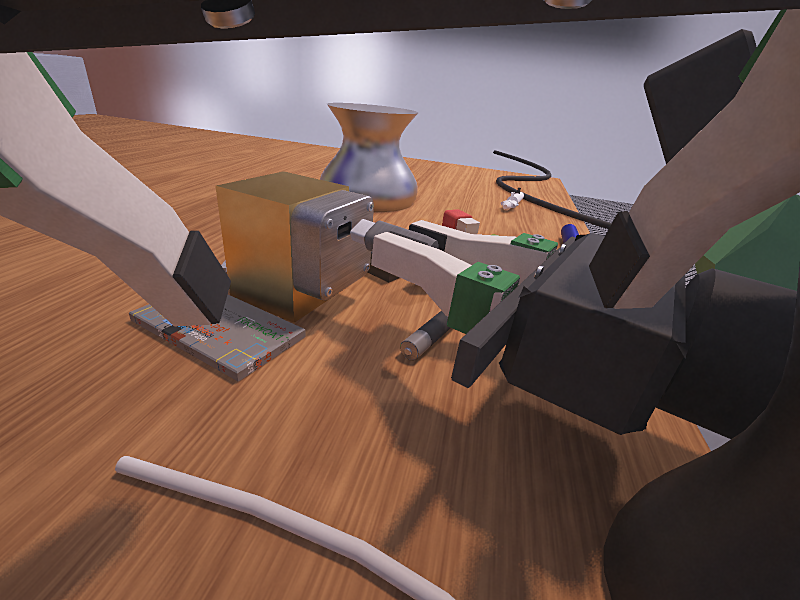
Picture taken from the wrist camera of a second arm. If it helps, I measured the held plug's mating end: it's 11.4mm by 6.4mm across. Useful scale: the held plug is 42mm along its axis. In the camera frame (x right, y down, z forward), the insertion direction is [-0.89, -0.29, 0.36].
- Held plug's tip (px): [357, 229]
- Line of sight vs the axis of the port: 58.6°
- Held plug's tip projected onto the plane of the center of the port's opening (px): [352, 228]
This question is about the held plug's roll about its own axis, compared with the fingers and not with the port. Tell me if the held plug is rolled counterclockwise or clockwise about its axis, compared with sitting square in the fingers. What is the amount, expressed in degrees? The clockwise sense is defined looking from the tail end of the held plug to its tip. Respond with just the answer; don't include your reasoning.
Counterclockwise, 26.7°
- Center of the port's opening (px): [344, 230]
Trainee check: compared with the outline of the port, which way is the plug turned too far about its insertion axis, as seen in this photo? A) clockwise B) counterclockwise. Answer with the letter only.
B
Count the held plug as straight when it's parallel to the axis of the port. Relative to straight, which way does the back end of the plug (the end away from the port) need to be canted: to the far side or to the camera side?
Far side
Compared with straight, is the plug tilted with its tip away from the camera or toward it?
It's tilted with its tip away from the camera.
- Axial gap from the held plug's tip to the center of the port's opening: 2.8 mm
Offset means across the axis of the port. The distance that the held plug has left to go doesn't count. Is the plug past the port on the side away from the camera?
Yes
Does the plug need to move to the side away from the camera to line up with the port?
No
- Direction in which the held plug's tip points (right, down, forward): [-0.83, -0.35, 0.44]
